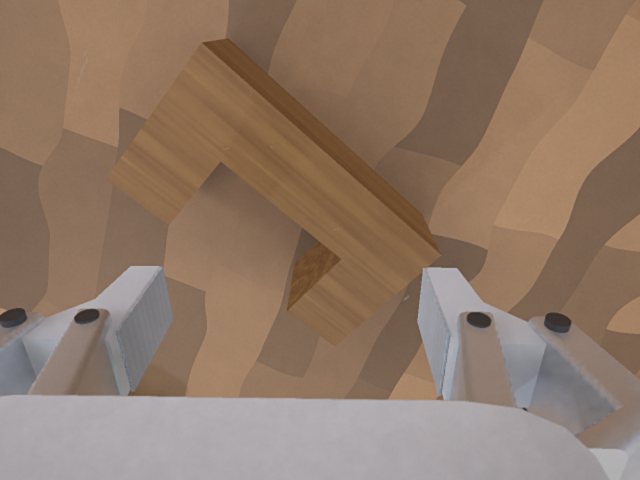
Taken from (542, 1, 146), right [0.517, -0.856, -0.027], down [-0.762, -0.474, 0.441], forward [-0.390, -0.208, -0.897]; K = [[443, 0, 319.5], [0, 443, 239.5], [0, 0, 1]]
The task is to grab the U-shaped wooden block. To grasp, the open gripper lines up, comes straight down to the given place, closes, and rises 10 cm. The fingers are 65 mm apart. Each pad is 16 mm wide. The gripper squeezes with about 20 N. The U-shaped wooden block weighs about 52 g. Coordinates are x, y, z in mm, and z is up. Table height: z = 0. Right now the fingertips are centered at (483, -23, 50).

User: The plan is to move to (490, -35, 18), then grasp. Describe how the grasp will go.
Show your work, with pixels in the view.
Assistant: Open fingertips: (242, 241) and (443, 241)
Their height above the table: 18 mm
Way in: clear.
The fingers overlap it by 12 mm from their tips.
Width at the pads: 37 mm
Once gripped, the pads press on it about 20° from head-on.
Weight: about 52 g
Center of mass: (292, 190), 30 mm horizontally from the middle of where it's gripped
The pads can hold that.
Answer: It's held firmly, and lifts cleanly.

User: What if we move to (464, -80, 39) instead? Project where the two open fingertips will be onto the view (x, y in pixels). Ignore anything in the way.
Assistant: (317, 393) and (518, 396)

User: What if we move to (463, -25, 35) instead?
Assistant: (164, 315) and (375, 317)
